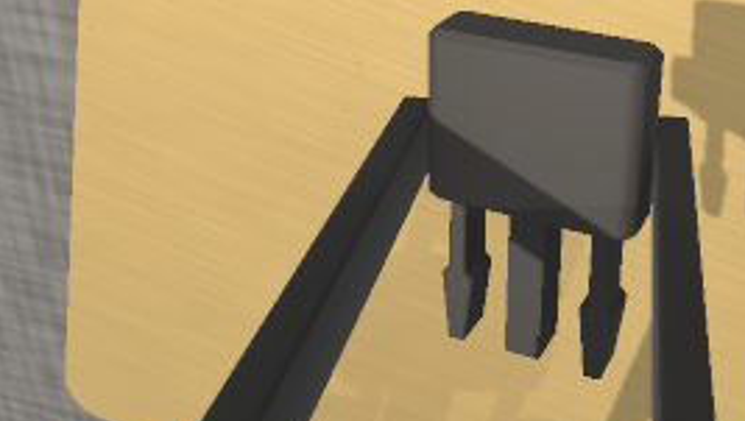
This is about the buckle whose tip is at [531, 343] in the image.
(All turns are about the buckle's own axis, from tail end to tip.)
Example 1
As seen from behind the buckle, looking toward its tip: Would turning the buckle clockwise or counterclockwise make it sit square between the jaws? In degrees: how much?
counterclockwise, 16°
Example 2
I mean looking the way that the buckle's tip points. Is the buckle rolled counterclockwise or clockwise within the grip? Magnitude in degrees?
clockwise, 16°
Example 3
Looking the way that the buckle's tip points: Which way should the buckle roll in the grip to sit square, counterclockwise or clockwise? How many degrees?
counterclockwise, 16°
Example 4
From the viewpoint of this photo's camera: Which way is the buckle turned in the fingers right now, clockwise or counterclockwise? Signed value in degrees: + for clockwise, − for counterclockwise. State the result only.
16
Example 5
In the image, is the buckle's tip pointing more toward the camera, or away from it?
away
